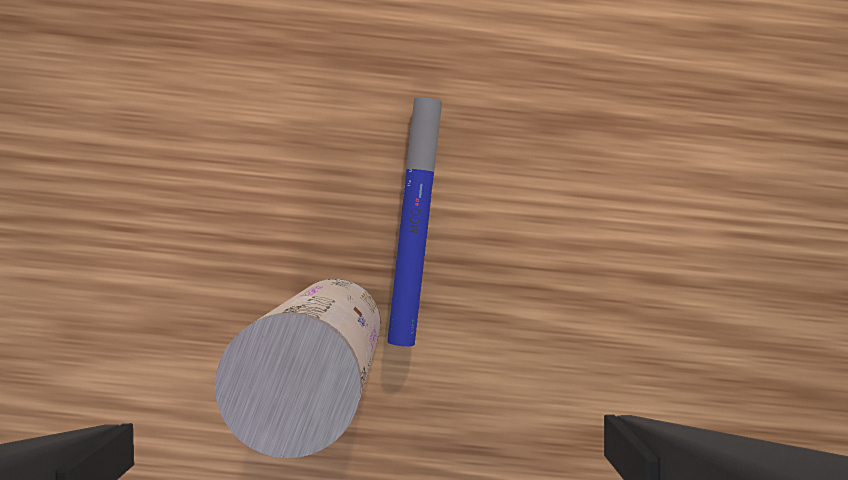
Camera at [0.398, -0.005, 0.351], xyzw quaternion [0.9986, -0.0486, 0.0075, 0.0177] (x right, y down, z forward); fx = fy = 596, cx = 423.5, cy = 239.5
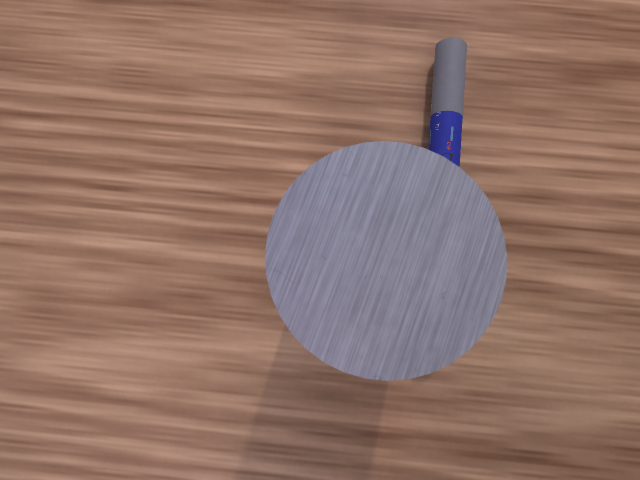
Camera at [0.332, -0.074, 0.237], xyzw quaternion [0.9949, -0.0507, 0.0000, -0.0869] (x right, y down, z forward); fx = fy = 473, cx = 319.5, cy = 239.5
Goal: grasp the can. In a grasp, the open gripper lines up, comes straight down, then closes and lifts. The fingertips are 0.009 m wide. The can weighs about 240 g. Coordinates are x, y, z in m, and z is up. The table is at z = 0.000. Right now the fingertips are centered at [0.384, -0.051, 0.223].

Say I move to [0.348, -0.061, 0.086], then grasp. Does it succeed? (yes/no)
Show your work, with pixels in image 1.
Open fingertips: [200, 358] and [427, 355]
Their height above the table: 0.086 m
Way in: clear.
The fingers overlap it by 0.048 m from their tips.
Width at the pads: 0.052 m
Once gripped, the pads press on it head-on.
Weight: about 240 g
Center of mass: [317, 347], 0.001 m horizontally from the middle of where it's gripped
The pads can hold that.
Answer: yes

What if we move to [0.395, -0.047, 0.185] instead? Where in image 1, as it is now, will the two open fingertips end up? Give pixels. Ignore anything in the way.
[236, 373] and [596, 367]

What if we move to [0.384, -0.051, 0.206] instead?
[167, 417] and [581, 409]

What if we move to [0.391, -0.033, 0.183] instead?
[218, 322] and [575, 317]

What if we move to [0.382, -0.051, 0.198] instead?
[171, 407] and [562, 400]

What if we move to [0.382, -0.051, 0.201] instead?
[164, 411] and [564, 404]

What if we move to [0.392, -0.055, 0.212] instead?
[190, 439] and [618, 431]
